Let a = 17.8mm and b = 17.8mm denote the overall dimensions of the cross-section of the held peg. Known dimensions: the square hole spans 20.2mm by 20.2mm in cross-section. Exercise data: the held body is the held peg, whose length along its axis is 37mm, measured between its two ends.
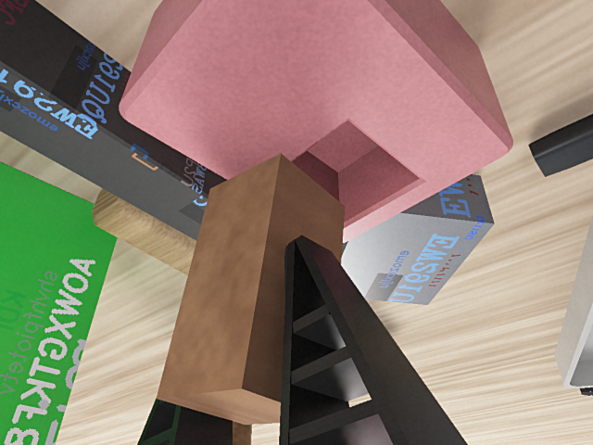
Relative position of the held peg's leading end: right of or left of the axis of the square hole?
Left
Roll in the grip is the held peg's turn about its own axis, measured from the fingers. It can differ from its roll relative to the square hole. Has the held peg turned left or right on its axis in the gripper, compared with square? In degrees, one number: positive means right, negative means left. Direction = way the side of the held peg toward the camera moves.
6
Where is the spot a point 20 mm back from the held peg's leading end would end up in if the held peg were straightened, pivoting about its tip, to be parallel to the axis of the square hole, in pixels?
(272, 293)
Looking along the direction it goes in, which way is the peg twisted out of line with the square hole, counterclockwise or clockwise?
It's twisted 6° clockwise out of line.
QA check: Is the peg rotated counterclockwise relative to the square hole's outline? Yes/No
No
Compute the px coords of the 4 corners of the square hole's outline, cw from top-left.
(267, 182), (348, 123), (420, 181), (340, 227)
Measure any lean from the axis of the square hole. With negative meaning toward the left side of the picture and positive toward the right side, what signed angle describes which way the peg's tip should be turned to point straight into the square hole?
-5°
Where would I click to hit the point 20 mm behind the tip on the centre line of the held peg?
(261, 297)
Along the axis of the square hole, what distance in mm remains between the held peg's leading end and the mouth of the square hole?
3 mm
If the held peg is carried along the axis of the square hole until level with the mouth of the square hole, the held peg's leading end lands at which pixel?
(278, 184)
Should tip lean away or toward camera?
away
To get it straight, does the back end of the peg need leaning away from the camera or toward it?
Toward the camera
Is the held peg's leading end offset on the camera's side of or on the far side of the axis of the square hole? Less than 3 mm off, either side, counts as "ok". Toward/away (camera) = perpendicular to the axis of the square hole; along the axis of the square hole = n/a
ok
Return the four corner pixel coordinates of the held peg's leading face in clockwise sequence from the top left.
(210, 188), (280, 153), (345, 206), (275, 232)
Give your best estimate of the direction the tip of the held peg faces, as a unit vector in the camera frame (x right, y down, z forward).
[0.10, -0.84, 0.54]
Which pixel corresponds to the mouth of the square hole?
(343, 182)
